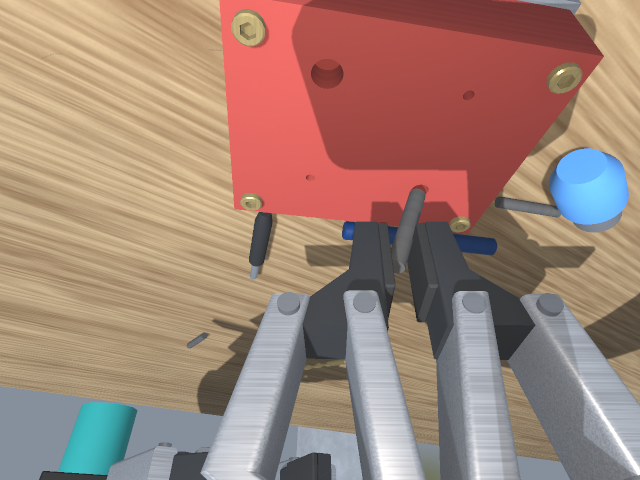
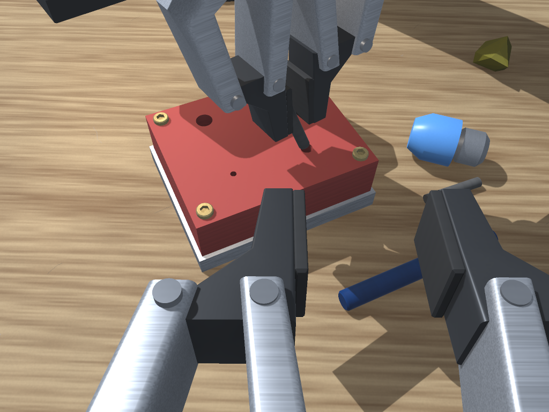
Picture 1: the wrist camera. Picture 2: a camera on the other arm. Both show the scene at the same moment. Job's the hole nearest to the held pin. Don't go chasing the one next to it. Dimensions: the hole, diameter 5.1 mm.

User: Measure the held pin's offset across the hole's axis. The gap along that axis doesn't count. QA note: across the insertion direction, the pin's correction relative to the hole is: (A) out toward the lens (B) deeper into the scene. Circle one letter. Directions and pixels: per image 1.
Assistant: B

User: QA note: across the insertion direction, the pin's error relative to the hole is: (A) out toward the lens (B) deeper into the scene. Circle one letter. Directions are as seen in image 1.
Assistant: A

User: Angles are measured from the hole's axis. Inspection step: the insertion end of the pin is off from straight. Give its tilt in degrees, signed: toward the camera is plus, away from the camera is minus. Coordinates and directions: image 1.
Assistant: -13°

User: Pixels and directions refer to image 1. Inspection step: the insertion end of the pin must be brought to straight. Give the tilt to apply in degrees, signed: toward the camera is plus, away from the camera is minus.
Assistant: 13°

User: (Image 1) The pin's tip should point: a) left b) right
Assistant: a

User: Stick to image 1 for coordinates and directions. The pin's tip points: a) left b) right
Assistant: b

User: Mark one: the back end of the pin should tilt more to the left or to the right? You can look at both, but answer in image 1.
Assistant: right

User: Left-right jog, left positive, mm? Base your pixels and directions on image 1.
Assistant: -0.9 mm

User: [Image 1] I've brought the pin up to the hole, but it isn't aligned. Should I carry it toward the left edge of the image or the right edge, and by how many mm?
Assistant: The right edge, 0.9 mm
